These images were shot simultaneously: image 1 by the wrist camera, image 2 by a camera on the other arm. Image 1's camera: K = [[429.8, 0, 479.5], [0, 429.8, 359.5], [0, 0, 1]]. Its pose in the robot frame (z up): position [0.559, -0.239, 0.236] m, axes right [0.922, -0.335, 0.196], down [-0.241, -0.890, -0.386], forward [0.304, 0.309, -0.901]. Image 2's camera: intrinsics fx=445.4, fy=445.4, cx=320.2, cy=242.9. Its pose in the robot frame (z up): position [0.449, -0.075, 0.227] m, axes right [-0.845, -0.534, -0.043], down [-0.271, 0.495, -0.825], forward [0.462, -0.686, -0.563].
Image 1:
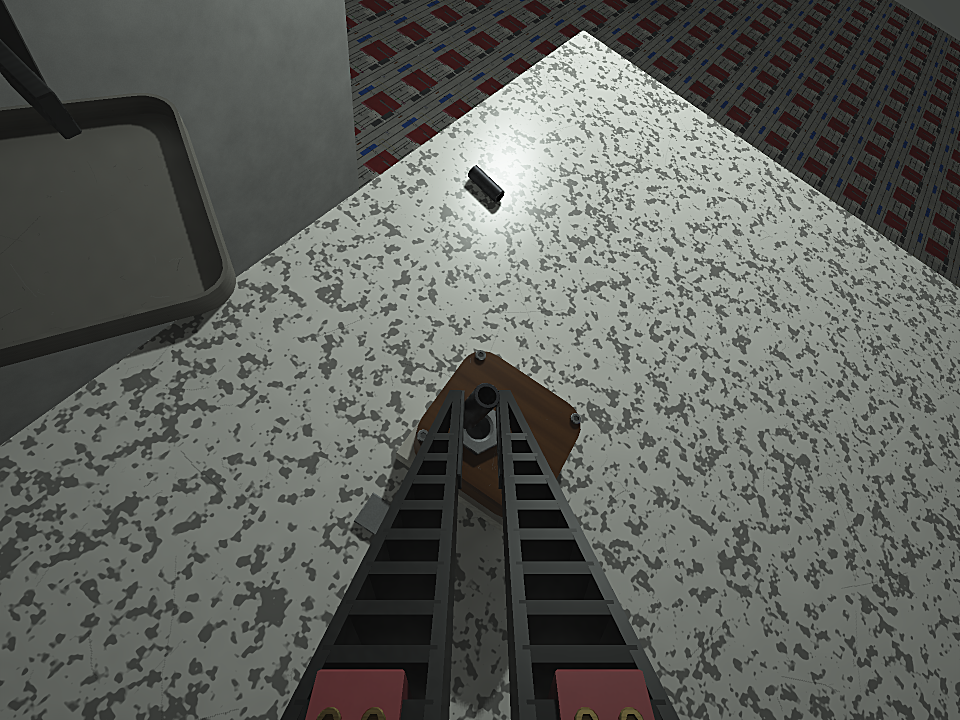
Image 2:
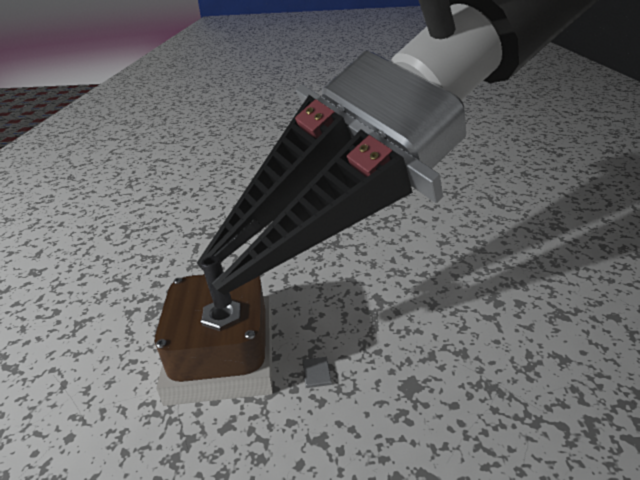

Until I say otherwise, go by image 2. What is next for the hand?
Swing the gripped bushing's top 4° to the right and 5° toward the viewer, pivoting on its leading end. Shift the gripped bushing 2.3 mm to the left and 7.4 mm away from the viewer. Then slide it straight in.
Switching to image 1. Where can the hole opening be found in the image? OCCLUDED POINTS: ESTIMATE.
(478, 426)
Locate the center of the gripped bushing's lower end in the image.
(466, 417)
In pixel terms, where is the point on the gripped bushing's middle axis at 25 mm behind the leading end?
(484, 398)
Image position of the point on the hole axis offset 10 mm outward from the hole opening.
(483, 420)
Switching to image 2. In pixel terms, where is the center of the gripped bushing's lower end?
(223, 302)
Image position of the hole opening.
(221, 311)
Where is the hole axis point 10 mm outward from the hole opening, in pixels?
(218, 299)
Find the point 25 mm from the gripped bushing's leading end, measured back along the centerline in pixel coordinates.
(212, 266)
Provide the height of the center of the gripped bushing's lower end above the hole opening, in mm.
12.6 mm
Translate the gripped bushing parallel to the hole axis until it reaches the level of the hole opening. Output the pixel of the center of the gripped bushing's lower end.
(226, 318)
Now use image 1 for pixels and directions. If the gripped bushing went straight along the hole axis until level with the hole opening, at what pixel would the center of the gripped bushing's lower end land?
(462, 425)
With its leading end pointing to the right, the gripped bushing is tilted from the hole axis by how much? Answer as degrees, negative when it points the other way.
-6
